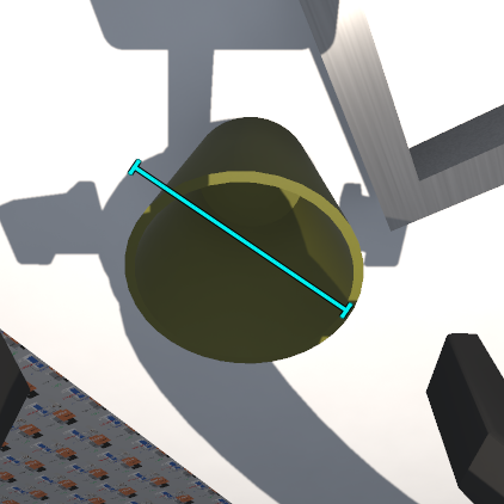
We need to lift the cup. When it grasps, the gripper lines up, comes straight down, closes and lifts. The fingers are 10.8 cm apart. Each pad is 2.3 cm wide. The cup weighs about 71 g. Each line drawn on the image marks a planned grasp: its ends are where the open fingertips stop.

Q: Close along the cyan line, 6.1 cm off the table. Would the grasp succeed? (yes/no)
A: yes
